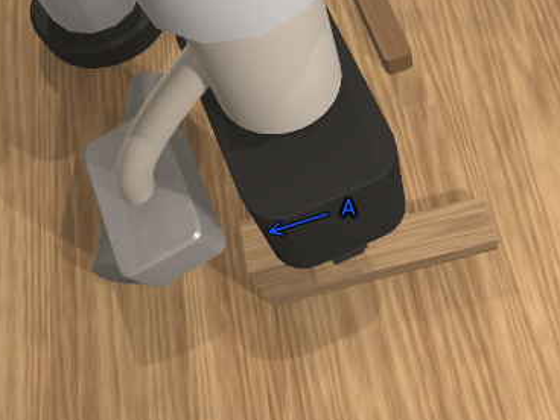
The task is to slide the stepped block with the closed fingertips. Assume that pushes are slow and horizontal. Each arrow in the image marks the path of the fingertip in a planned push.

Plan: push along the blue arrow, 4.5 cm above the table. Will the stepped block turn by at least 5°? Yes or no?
Yes

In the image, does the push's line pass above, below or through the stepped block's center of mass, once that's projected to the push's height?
Above it

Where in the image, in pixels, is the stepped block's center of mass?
(343, 252)

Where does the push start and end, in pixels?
From (328, 213) to (269, 232)
